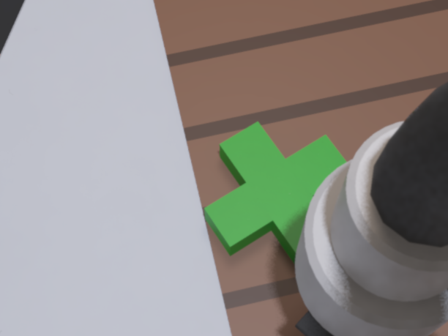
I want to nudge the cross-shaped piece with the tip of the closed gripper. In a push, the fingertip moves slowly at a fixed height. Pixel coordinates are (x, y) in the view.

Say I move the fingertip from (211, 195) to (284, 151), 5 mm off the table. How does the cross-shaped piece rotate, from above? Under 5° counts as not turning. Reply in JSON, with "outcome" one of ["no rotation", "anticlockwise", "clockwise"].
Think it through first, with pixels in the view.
In the view, it goes mostly right.
The center of mass is at (278, 195).
The push's line passes above the center of mass.
Pushing right, above the center of mass, turns it clockwise.
Answer: {"outcome": "clockwise"}
